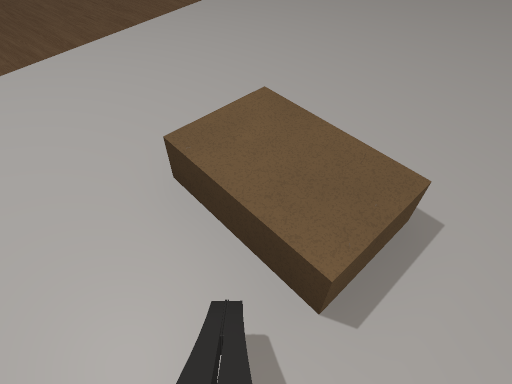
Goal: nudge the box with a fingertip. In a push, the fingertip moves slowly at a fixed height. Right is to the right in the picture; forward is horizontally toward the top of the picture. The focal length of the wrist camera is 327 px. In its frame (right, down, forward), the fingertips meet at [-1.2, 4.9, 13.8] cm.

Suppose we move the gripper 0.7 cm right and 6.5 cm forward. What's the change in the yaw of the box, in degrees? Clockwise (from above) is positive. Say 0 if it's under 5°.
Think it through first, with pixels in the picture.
The push goes from [227, 307] to [247, 191].
In the picture, it goes mostly up.
The center of mass is at [286, 179]. Projected to the push's height, it's at [287, 171].
The push's line passes left of the center of mass.
Pushing up, left of the center of mass, turns it clockwise.
Answer: 10

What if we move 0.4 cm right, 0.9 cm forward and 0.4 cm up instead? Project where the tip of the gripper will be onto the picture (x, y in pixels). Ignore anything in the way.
[237, 282]

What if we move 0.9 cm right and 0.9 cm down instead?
[249, 315]

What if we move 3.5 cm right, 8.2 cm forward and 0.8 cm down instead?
[293, 180]

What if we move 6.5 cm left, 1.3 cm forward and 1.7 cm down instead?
[96, 294]
